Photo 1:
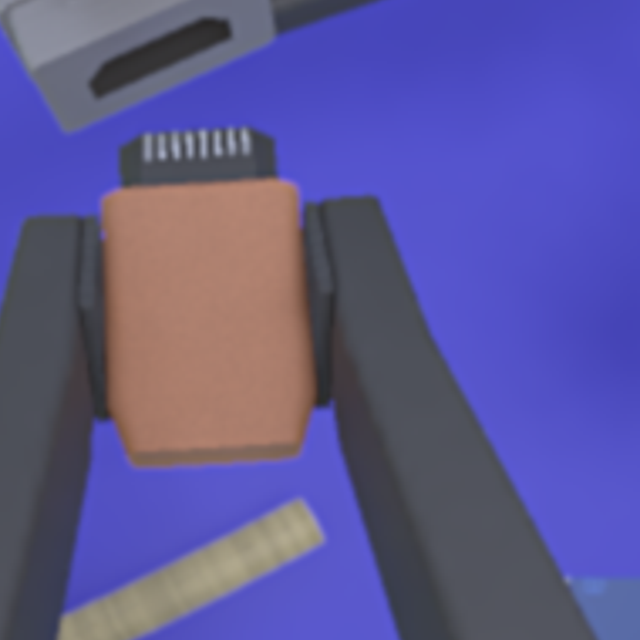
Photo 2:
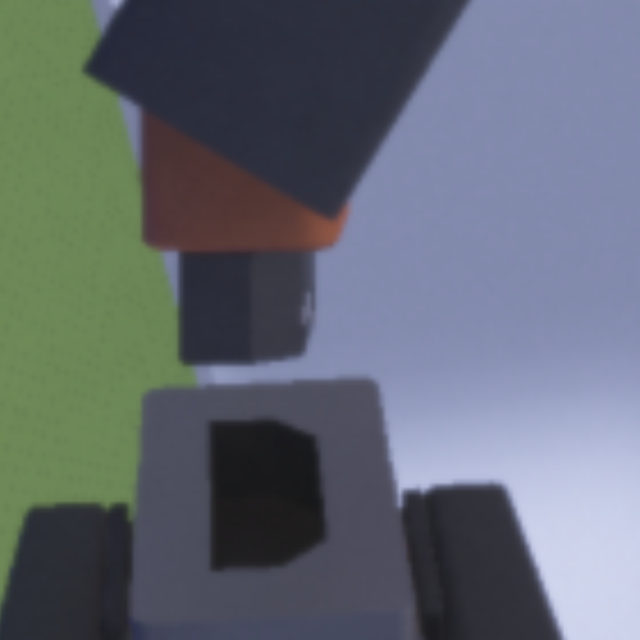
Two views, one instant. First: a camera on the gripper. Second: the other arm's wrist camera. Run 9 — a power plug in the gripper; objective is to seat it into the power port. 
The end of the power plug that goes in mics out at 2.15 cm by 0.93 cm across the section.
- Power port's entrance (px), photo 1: (159, 54)
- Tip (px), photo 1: (196, 143)
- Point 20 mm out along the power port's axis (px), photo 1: (216, 172)
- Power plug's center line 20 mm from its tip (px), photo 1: (205, 282)
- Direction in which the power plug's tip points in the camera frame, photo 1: [-0.04, -0.87, 0.49]
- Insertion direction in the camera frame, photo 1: [-0.38, -0.80, 0.47]
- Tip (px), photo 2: (253, 339)
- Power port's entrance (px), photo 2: (265, 488)
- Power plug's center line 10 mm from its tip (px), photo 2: (252, 218)
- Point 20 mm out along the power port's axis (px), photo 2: (255, 287)
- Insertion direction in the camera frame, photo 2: [0.06, 0.86, 0.51]
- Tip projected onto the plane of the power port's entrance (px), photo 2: (261, 484)
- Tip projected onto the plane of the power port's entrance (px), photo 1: (155, 57)

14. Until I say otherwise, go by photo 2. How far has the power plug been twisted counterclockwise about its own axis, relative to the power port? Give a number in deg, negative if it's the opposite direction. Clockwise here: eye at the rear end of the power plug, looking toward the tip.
-6

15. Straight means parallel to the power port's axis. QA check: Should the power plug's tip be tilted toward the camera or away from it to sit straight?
The tip should be tilted 20° away from the camera.

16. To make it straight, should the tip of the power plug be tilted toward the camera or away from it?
The tip should be tilted 20° away from the camera.
